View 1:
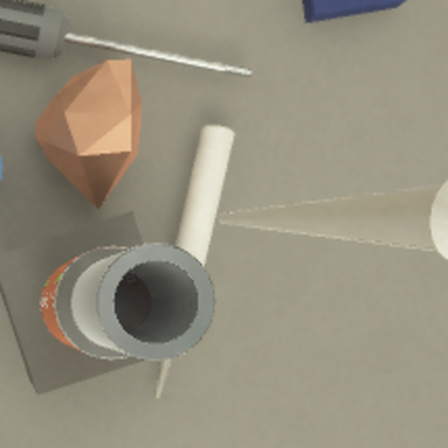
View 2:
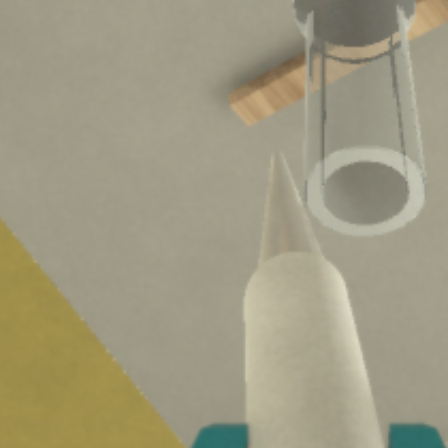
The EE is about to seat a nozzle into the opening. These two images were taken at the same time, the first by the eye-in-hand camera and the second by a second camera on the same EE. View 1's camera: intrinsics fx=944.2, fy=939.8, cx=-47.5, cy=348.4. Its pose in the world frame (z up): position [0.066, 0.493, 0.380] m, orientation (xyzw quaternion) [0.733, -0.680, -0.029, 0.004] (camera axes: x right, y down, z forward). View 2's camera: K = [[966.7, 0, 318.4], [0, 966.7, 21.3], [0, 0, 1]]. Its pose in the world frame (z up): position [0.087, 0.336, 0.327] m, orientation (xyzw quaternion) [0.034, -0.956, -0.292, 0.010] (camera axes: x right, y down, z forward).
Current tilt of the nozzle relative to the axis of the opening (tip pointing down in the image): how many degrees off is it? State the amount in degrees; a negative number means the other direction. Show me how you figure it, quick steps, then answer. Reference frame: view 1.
Tip at [221, 218]
30 mm back along its center line: [338, 218]
If it were straight, that would be at [269, 200]
The difference has a component of 16.2 px down in the image
At about 6.34 px/mm, that's 16.2 / 6.34 = 2.6 mm
Its back end leans asin(2.6 / 30) = 5° that way, so its tip points up in the image
Answer: -5
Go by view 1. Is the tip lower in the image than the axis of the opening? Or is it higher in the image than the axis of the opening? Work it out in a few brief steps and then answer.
Tip at [221, 218], opening at [156, 302]
Gap along the axis ≈ 2.5 mm
Pushed straight in, it lands at [218, 219]
Its miss has a component of 82.3 px up in the image
Scale that way ≈ 5.21 px/mm
Offset = 82.3 / 5.21 = 15.8 mm
Answer: higher
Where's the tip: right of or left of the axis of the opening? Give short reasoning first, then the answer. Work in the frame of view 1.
Tip at [221, 218], opening at [156, 302]
Gap along the axis ≈ 2.5 mm
Pushed straight in, it lands at [218, 219]
Its miss has a component of 61.7 px right
Scale that way ≈ 5.26 px/mm
Offset = 61.7 / 5.26 = 11.7 mm
Answer: right
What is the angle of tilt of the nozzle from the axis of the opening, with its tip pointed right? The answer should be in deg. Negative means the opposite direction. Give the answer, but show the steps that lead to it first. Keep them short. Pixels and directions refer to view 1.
Tip at [221, 218]
30 mm back along its center line: [338, 218]
If it were straight, that would be at [269, 200]
The difference has a component of 74.6 px right
At about 6.42 px/mm, that's 74.6 / 6.42 = 11.6 mm
Its back end leans asin(11.6 / 30) = 23° that way, so its tip points left
Answer: -23
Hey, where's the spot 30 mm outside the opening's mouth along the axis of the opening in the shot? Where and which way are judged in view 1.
[189, 301]
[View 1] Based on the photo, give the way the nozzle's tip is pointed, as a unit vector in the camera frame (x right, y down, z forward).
[-0.35, -0.13, 0.93]
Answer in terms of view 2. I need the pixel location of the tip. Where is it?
[277, 155]
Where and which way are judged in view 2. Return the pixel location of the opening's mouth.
[365, 194]
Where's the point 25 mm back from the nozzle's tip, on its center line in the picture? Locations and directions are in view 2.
[284, 209]
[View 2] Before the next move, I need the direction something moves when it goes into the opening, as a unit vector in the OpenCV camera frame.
[0.00, -0.56, 0.83]
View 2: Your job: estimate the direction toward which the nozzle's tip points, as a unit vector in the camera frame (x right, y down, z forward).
[-0.08, -0.19, 0.98]
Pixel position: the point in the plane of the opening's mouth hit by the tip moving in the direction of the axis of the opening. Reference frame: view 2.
[277, 146]
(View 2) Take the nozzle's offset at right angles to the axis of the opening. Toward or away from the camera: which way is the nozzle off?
Toward the camera
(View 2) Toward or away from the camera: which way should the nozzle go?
Away from the camera
